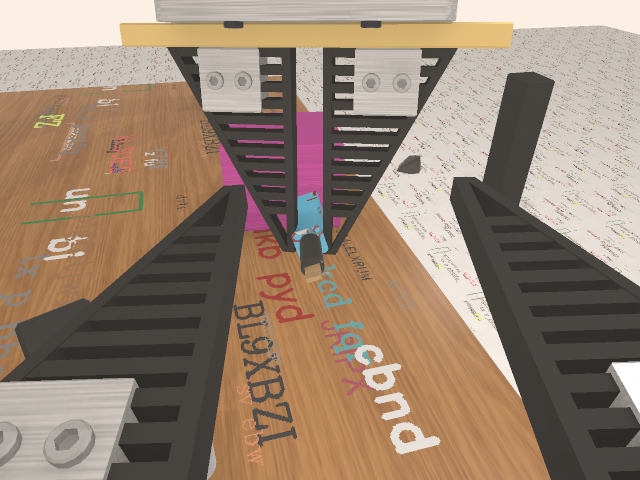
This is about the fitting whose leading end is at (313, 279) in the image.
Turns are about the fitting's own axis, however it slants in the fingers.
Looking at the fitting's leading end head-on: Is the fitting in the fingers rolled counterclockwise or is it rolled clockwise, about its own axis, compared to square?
Counterclockwise
